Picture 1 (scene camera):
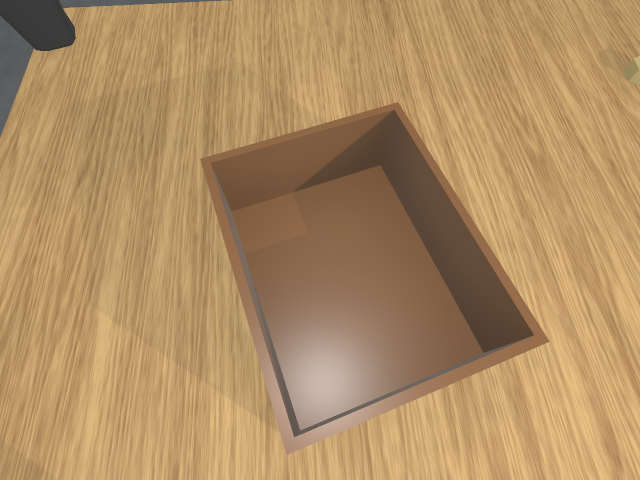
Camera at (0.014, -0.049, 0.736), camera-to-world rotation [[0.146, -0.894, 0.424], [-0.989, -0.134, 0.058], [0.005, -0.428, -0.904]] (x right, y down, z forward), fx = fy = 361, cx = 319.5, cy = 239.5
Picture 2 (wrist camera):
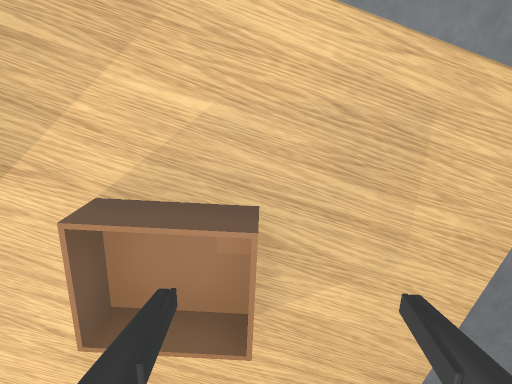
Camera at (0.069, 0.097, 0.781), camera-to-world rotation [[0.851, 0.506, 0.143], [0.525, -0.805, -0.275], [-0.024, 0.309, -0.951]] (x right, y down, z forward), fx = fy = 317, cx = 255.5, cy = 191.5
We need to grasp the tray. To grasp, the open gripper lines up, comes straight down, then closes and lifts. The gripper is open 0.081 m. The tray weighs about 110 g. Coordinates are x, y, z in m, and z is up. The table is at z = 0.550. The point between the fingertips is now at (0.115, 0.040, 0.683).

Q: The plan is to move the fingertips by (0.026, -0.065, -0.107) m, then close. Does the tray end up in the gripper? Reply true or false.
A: true

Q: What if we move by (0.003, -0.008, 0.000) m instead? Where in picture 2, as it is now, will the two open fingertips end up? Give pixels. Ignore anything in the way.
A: (174, 316) and (391, 322)

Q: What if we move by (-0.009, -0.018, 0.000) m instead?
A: (134, 320) and (349, 326)

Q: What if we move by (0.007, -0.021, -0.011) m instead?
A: (176, 324) and (369, 329)

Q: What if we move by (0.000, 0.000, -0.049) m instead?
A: (202, 237) and (360, 240)
